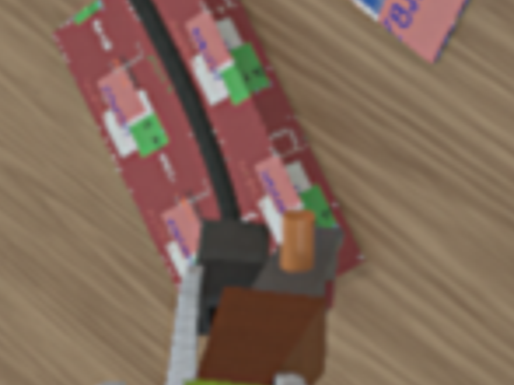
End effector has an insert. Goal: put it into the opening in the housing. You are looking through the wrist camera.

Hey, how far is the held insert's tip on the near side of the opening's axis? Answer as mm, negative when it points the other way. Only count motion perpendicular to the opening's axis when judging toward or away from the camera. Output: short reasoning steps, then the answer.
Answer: Tip at [325, 236], opening at [227, 318]
Gap along the axis ≈ 0.9 mm
Pushed straight in, it lands at [325, 234]
Its miss has a component of 85.7 px to the near side
Scale that way ≈ 5.31 px/mm
Offset = 85.7 / 5.31 = 16.1 mm
So: 16.1

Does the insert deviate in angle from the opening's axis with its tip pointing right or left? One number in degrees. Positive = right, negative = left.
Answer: 13

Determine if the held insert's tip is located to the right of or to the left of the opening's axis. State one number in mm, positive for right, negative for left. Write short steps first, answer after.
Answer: Tip at [325, 236], opening at [227, 318]
Gap along the axis ≈ 0.9 mm
Pushed straight in, it lands at [325, 234]
Its miss has a component of 96.5 px right
Scale that way ≈ 5.88 px/mm
Offset = 96.5 / 5.88 = 16.4 mm
So: 16.4

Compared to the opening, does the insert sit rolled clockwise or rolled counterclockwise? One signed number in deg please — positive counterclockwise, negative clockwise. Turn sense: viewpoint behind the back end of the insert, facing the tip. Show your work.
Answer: Across its tip, its midline runs from [307, 235] to [344, 238]
Matched to the opening, that would run from [307, 233] to [344, 240]
So it's rolled about 5° counterclockwise
So: 5

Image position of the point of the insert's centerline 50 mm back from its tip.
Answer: [250, 374]

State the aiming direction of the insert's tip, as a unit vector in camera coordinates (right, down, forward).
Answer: [0.18, -0.38, 0.91]

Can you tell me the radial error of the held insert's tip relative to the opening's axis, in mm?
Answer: 23.0 mm
